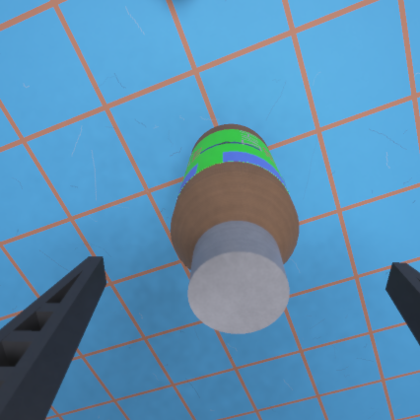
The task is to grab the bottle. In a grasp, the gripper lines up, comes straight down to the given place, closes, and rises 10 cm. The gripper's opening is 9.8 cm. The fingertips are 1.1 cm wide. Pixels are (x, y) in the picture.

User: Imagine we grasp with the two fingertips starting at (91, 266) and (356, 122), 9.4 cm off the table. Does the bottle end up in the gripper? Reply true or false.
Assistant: false
